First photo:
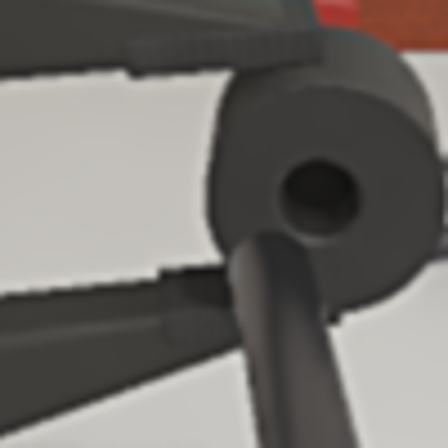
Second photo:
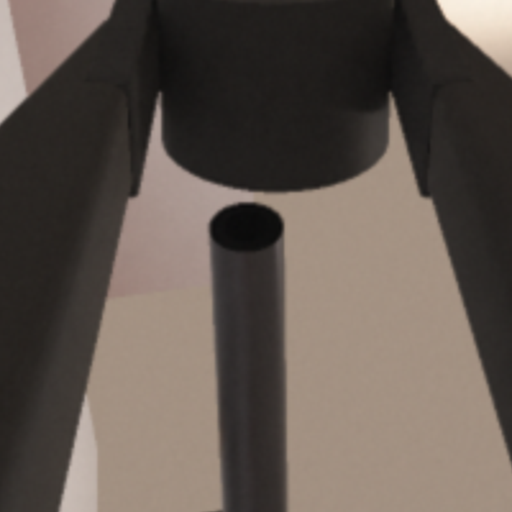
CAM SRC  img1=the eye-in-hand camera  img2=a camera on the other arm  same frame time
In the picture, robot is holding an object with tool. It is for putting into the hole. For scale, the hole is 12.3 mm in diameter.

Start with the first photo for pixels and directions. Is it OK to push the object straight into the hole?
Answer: No. Tilt the object's rear end 6 degrees to the left, pivoting on its tip. Shift the object 6.7 mm to the right and 5.9 mm nearer to the camera. Then slide it straight in.
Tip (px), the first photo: (271, 269)
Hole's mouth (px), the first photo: (319, 201)
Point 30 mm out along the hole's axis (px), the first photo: (320, 289)
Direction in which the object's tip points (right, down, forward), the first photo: [-0.15, -0.54, 0.83]
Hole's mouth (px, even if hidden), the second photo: (279, 136)
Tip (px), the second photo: (246, 226)
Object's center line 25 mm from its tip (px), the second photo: (250, 351)
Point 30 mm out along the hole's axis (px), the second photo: (278, 300)
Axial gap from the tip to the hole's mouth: 11.4 mm
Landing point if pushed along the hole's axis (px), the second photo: (245, 159)
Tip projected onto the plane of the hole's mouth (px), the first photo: (273, 237)
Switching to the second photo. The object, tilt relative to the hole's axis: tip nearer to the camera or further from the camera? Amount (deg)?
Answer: 6 degrees nearer
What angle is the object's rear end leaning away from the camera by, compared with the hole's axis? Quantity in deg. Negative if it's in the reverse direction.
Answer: 6
